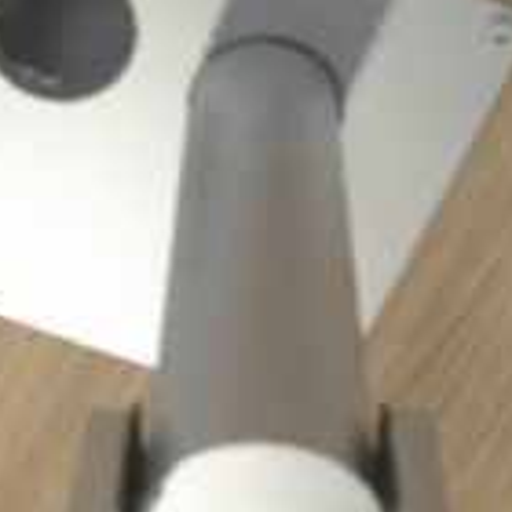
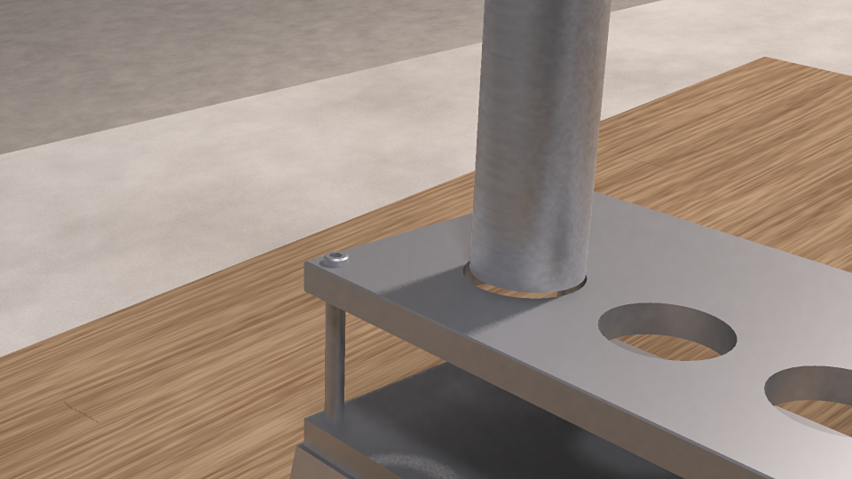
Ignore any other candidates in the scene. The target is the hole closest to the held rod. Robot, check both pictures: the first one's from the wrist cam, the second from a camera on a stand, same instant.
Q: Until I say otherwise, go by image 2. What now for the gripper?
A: It's lined up and straight, so push it straight in.
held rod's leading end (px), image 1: (262, 110)
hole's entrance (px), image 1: (265, 108)
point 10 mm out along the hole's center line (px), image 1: (265, 132)
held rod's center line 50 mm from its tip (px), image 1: (261, 251)
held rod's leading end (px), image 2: (527, 269)
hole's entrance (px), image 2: (524, 273)
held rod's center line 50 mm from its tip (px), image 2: (542, 64)
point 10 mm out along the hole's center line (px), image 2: (527, 234)
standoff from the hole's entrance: 1.2 mm
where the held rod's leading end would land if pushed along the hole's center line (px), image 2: (527, 274)
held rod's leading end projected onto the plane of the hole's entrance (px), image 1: (262, 108)
